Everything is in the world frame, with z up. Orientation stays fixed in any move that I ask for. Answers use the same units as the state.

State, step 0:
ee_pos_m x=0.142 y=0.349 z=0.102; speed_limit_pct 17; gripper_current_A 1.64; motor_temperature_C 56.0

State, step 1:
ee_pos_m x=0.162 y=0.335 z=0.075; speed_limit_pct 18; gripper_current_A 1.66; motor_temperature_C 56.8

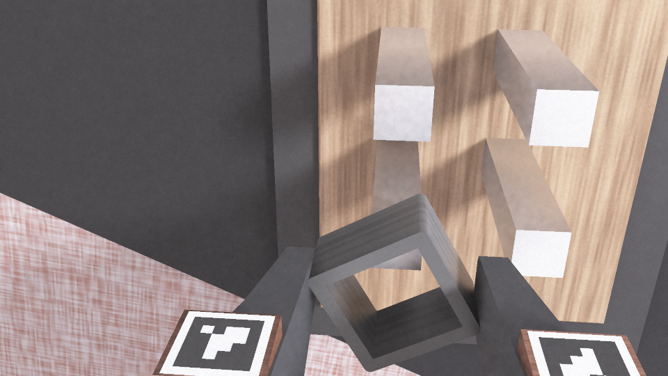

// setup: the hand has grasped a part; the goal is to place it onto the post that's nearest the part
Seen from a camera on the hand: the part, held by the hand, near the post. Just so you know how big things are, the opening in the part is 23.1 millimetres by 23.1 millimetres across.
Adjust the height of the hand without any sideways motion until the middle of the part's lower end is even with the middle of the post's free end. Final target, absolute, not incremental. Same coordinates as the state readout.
x=0.162 y=0.335 z=0.075
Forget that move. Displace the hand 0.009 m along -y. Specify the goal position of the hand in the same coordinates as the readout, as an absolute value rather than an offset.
x=0.162 y=0.326 z=0.075
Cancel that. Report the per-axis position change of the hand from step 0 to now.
x=0.020 y=-0.014 z=-0.027
